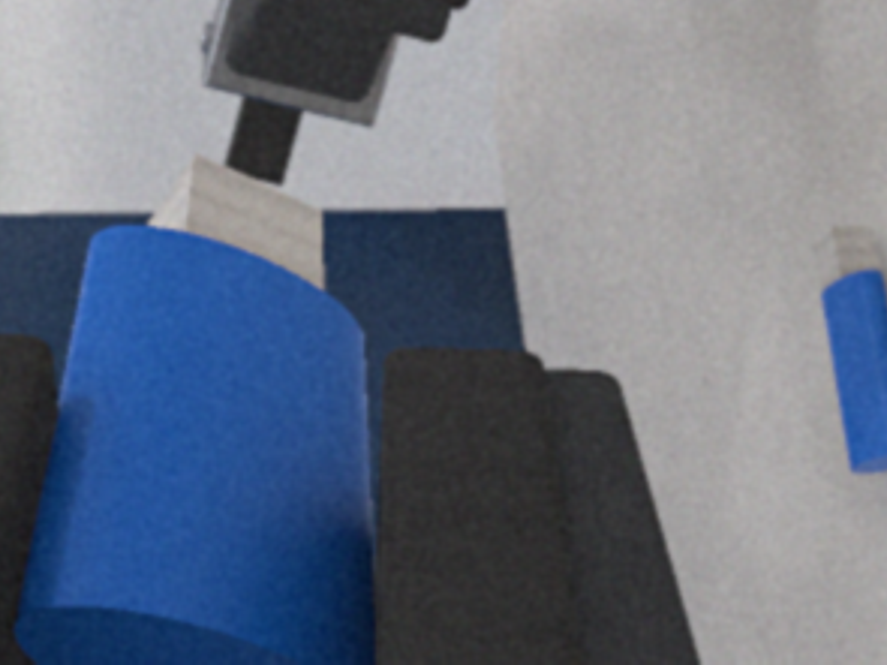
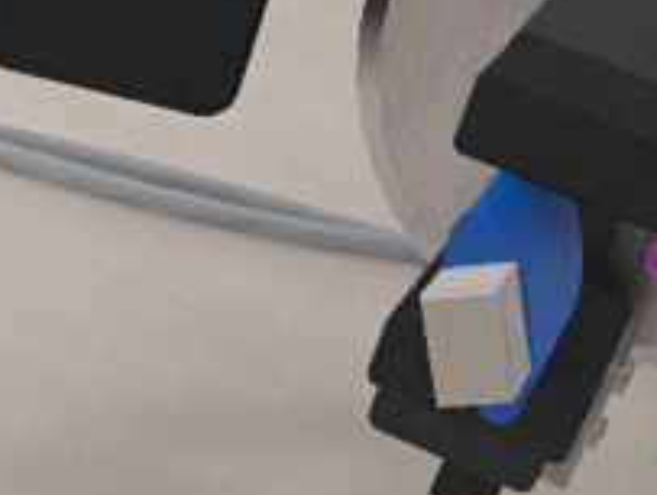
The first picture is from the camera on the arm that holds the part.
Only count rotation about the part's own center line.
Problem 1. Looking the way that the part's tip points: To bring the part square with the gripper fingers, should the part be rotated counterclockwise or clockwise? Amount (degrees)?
29.4° counterclockwise

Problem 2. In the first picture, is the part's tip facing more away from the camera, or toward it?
away

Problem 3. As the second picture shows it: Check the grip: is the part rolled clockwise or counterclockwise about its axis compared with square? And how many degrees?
29.4° counterclockwise
